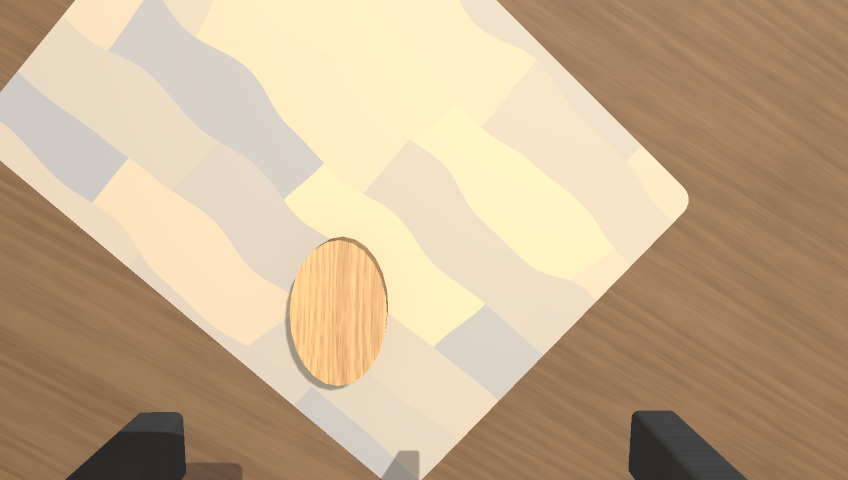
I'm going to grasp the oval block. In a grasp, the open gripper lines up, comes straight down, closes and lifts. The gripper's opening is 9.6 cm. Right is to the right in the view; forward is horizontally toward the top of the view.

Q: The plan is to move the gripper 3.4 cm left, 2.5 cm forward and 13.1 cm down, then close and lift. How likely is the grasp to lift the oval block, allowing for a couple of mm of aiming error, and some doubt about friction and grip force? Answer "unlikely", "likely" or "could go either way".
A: could go either way
